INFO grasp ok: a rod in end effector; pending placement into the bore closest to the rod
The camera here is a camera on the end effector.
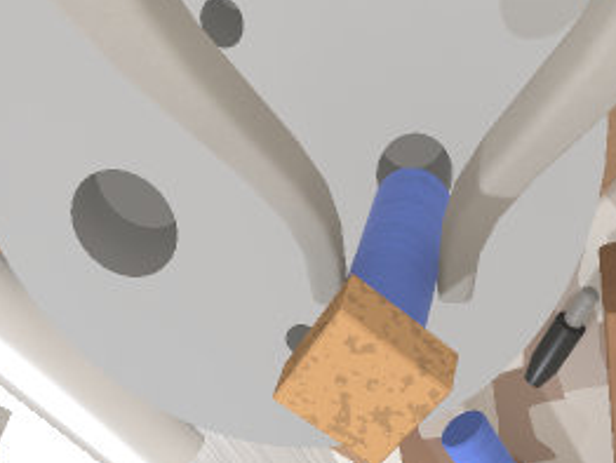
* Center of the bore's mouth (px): (414, 175)
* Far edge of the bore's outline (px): (416, 215)
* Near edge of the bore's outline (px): (412, 133)
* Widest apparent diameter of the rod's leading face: 75 px
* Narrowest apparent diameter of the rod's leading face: 69 px
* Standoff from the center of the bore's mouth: 22.6 mm
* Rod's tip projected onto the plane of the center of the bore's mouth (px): (411, 163)
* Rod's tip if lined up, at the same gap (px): (417, 220)

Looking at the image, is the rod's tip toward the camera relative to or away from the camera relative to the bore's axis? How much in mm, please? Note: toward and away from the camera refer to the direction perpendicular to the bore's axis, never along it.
Toward, 2.5 mm

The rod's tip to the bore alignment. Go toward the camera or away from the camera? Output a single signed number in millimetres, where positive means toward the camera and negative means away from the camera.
-2.5

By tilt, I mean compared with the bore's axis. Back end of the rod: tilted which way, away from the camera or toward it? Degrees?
Away from the camera, 4°

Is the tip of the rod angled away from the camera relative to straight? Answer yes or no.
no
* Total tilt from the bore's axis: 11°
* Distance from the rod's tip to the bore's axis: 2.5 mm
